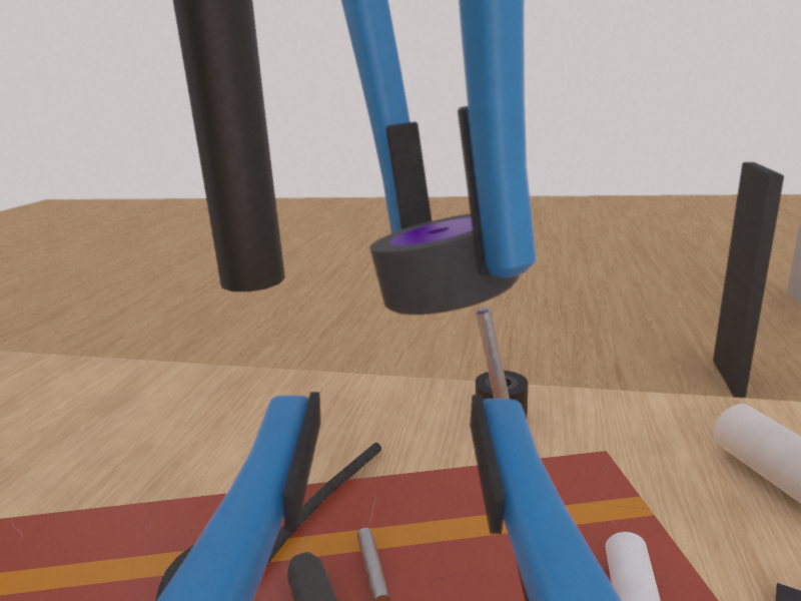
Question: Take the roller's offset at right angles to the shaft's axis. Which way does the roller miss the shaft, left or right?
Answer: left
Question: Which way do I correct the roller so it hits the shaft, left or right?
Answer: right
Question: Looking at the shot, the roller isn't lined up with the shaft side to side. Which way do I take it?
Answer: Right
